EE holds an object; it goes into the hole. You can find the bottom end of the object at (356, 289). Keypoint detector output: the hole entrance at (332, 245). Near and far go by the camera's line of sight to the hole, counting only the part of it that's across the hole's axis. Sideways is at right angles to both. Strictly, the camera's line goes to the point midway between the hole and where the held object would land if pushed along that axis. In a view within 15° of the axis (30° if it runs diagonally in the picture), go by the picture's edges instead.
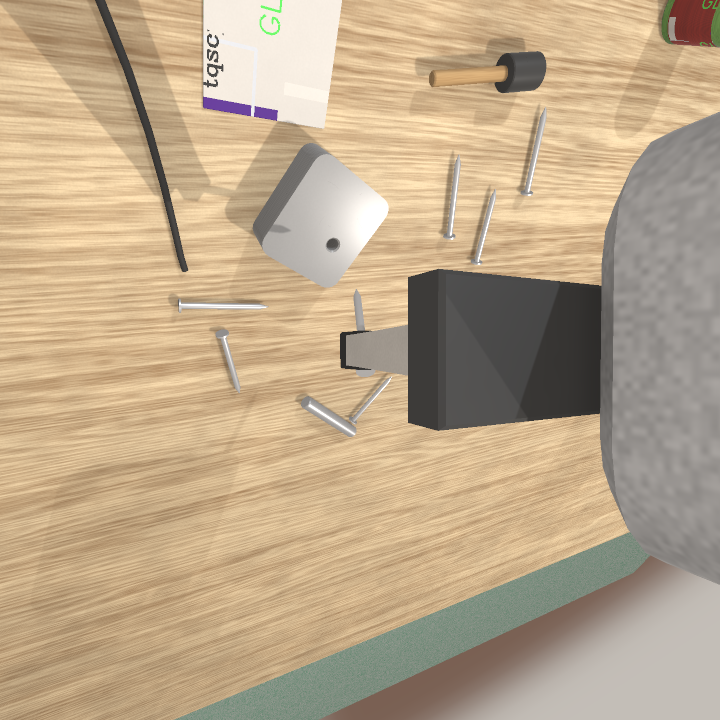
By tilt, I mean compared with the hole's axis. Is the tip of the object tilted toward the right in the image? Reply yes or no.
yes

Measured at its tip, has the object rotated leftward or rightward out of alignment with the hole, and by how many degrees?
Rightward, 21°

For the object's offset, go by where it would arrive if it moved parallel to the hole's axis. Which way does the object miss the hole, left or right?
left

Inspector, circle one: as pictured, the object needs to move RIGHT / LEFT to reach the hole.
Right

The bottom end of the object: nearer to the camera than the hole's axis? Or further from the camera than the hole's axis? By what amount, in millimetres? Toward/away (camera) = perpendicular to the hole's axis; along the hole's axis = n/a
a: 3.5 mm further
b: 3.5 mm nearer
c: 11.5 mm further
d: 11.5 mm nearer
a

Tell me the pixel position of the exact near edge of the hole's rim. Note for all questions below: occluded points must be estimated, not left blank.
(329, 240)

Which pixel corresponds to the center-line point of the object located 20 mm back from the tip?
(359, 320)

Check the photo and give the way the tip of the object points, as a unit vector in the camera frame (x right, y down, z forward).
[-0.08, -0.76, 0.64]

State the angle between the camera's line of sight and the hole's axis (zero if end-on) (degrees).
30

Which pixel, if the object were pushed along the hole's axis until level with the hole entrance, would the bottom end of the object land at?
(329, 256)

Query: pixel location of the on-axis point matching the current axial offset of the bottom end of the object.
(360, 277)
